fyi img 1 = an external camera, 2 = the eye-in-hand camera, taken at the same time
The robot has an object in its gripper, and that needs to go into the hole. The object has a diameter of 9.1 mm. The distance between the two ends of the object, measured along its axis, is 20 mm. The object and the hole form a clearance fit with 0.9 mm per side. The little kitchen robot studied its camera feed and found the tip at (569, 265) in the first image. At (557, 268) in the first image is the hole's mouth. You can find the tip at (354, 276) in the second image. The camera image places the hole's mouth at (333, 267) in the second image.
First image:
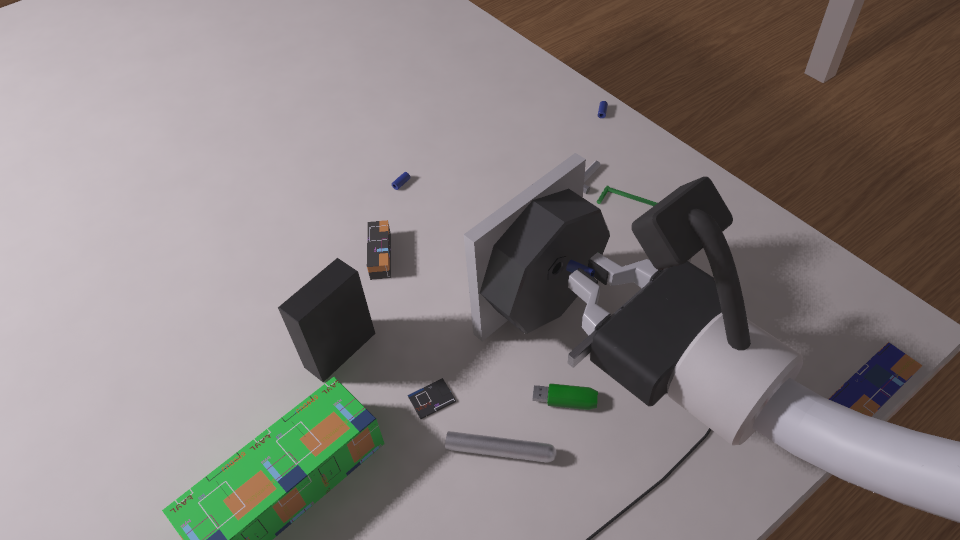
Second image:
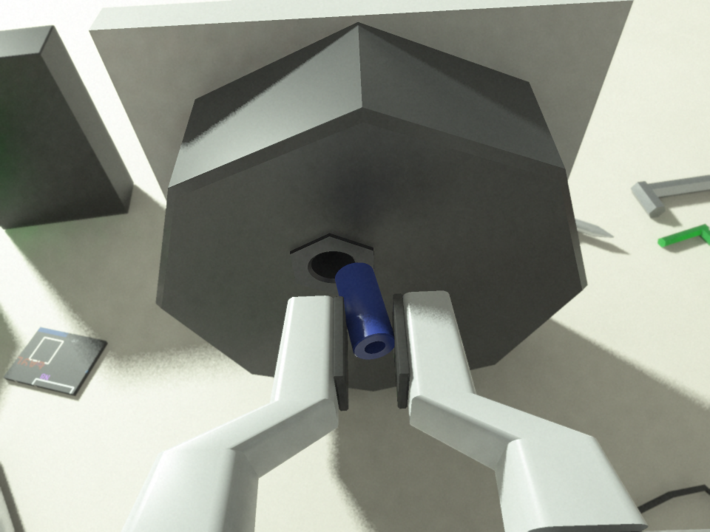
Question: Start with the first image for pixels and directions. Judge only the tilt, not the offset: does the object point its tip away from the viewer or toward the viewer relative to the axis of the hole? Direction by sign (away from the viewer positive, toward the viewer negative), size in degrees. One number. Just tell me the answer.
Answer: -4
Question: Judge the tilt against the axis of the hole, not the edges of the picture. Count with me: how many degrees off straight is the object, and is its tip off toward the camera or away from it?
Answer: 4 degrees, toward the camera.
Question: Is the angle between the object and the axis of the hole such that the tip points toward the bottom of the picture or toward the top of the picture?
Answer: down
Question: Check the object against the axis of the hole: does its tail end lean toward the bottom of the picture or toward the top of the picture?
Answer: up
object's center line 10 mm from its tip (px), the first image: (580, 270)
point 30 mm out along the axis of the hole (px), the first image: (587, 289)
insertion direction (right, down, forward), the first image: [-0.69, -0.54, 0.49]
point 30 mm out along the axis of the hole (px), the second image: (332, 379)
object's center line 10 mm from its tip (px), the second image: (364, 310)
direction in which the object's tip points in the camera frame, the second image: [-0.21, -0.73, 0.65]
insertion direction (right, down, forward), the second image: [-0.02, -0.78, 0.63]
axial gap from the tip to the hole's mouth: 7 mm
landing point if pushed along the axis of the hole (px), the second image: (353, 253)
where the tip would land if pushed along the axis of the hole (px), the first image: (562, 260)
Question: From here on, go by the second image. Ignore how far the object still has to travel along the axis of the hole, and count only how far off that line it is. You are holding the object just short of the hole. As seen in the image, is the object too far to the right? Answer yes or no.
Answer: Yes
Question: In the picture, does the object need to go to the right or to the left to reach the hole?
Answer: It needs to go to the left.
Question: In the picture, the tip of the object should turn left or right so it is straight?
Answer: right
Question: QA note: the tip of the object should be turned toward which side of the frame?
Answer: Right
